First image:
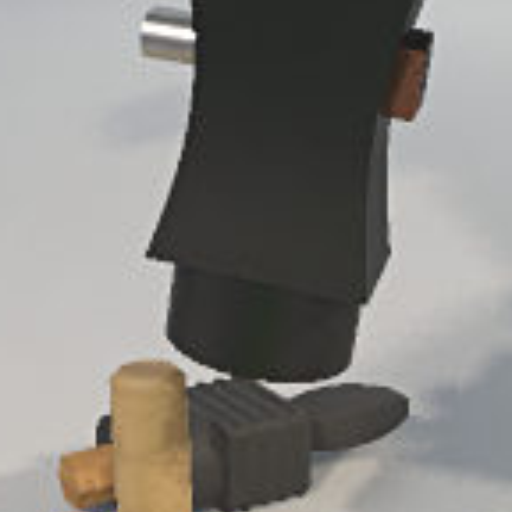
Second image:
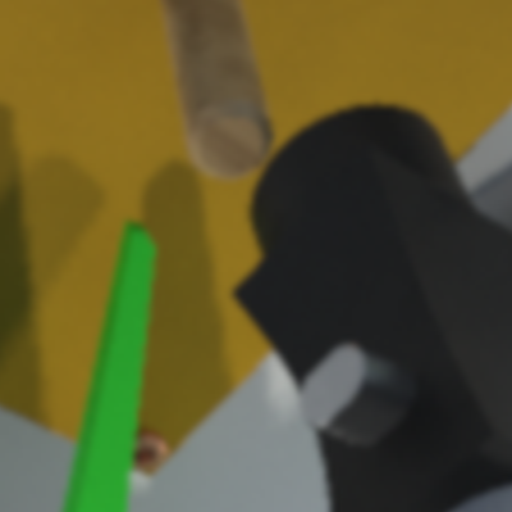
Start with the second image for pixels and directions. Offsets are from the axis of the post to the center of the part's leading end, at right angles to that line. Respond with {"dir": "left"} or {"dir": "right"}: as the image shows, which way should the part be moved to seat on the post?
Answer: {"dir": "left"}

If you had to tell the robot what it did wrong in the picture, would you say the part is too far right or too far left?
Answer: I'd say it's too far right.

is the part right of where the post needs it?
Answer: yes

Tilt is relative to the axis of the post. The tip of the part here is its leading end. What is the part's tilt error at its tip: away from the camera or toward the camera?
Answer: The tip is off by 8° toward the camera.

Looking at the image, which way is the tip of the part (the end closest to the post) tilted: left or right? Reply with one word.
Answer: left

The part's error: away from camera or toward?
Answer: Away from the camera.

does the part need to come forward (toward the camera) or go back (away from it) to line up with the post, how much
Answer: forward, 6.6 mm

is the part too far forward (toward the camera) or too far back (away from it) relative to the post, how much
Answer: too far back, 6.6 mm
